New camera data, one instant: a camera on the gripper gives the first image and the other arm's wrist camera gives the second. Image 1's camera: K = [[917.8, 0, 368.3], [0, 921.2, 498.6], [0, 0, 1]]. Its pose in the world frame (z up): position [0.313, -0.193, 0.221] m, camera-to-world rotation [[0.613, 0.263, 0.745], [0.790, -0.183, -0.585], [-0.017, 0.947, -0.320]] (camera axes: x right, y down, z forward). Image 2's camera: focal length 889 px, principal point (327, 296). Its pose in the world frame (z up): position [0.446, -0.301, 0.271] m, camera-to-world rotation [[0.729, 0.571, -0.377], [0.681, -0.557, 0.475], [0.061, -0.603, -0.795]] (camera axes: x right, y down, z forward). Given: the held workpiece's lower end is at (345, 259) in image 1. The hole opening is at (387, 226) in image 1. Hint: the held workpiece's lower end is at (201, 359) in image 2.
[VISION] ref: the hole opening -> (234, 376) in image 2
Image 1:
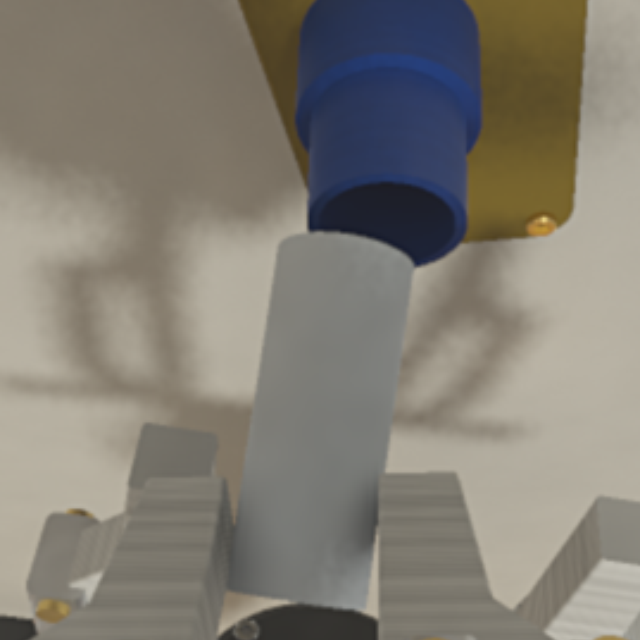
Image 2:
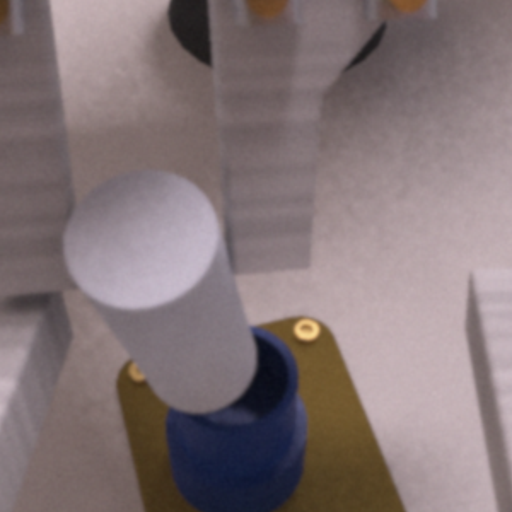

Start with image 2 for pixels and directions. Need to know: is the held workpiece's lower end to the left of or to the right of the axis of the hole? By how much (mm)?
Left, 5 mm

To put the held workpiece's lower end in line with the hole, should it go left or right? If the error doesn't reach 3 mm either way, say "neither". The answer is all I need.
Right

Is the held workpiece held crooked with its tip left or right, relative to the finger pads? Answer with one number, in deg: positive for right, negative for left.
9.1

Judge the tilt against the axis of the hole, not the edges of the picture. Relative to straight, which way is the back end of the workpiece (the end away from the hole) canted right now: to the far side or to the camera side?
Camera side

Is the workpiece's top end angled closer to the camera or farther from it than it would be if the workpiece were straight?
It's angled closer to the camera.

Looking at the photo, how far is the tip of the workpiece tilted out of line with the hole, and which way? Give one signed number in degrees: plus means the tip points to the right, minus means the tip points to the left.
6.7°

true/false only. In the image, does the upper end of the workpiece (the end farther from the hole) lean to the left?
true

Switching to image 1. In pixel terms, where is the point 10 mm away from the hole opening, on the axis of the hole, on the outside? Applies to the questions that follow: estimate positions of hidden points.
(386, 297)

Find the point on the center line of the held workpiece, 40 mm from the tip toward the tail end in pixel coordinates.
(297, 588)

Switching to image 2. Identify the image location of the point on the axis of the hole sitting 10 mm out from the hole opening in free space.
(233, 339)

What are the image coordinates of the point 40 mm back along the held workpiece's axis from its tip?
(143, 242)

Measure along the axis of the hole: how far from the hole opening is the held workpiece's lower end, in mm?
5 mm

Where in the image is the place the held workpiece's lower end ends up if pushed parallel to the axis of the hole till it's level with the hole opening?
(202, 377)

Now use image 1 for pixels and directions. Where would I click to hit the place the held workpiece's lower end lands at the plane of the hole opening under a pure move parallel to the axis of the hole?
(346, 223)

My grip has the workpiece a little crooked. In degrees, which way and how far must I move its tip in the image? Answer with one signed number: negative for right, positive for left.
6.9°

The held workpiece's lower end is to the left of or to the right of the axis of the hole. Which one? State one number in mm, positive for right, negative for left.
-5

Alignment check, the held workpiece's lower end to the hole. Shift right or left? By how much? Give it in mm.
Right, 5 mm
